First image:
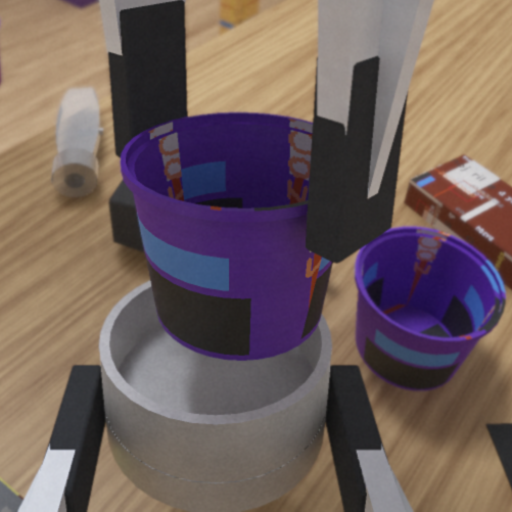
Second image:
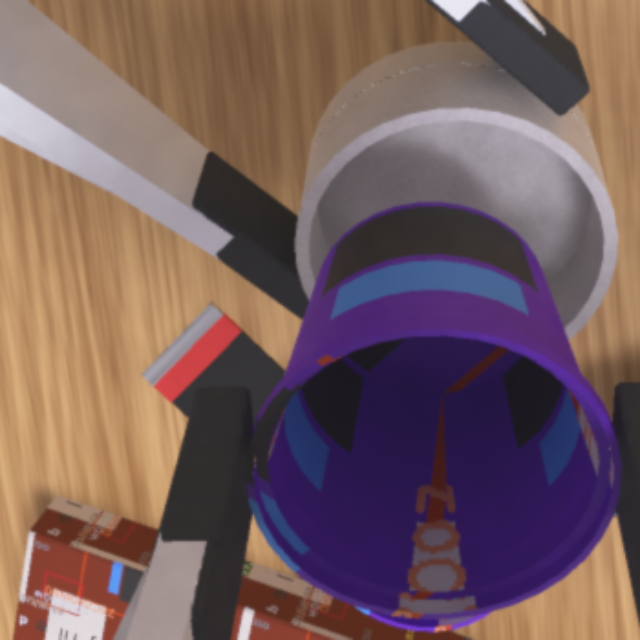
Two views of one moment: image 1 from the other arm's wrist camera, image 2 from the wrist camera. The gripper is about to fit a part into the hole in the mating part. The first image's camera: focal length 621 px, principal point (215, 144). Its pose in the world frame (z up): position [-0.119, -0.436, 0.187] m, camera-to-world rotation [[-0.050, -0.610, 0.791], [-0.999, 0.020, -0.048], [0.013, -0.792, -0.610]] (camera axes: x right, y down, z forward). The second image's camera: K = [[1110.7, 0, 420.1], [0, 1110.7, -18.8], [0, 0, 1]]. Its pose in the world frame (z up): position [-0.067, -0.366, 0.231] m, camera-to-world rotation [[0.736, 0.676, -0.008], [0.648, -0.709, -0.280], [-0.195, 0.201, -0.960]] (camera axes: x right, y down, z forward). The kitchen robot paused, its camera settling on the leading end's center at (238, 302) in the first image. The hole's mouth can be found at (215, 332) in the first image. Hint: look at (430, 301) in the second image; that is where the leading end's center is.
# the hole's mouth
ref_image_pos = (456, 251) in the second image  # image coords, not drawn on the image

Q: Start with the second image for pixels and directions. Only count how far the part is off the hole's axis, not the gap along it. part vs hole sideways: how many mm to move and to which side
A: 4.2 mm, right
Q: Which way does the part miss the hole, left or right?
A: left
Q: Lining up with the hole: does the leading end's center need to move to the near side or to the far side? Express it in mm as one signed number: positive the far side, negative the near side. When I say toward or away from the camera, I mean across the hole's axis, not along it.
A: -2.8
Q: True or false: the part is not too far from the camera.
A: False
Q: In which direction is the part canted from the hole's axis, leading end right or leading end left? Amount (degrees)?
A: 0 degrees
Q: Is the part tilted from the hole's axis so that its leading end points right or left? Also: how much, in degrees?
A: 0 degrees
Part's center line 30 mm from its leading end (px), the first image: (240, 176)
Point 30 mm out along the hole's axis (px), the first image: (215, 213)
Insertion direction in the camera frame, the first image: [0.00, 0.92, 0.39]
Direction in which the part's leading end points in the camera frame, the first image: [0.01, 0.92, 0.39]
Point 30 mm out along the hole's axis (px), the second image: (463, 385)
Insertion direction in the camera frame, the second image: [0.00, -0.37, 0.93]
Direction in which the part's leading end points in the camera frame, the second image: [0.00, -0.36, 0.93]
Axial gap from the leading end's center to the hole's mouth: 8.8 mm
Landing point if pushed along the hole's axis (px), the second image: (430, 266)
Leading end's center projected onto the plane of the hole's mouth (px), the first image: (238, 335)
